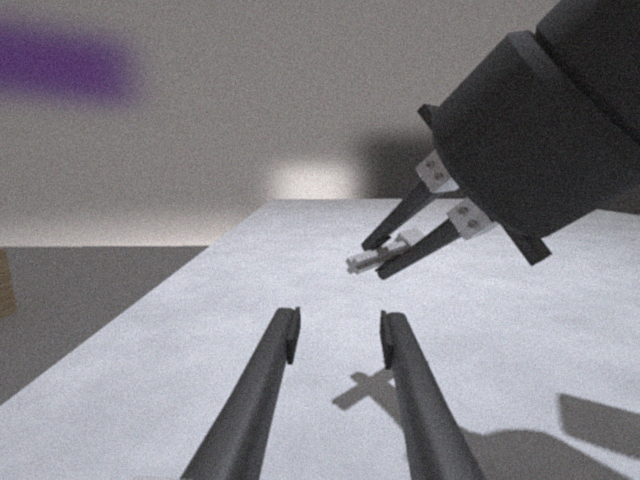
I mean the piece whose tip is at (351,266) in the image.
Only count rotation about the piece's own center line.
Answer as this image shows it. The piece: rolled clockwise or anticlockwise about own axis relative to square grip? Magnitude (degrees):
Anticlockwise, 15°
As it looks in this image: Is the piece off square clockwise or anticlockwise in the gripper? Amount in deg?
Anticlockwise, 15°
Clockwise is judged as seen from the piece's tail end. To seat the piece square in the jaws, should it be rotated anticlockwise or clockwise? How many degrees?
Anticlockwise, 15°
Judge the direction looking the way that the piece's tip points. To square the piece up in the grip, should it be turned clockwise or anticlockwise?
Anticlockwise
